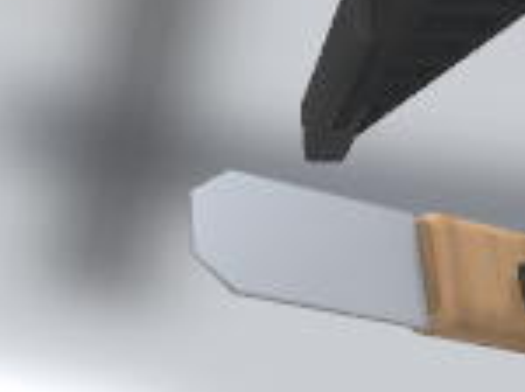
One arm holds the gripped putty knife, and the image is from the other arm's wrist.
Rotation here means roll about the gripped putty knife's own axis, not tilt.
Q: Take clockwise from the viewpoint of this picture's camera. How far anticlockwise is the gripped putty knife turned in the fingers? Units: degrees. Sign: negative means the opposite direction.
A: 18
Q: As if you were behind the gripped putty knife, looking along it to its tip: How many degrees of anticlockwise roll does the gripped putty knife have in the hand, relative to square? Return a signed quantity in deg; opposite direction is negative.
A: -18
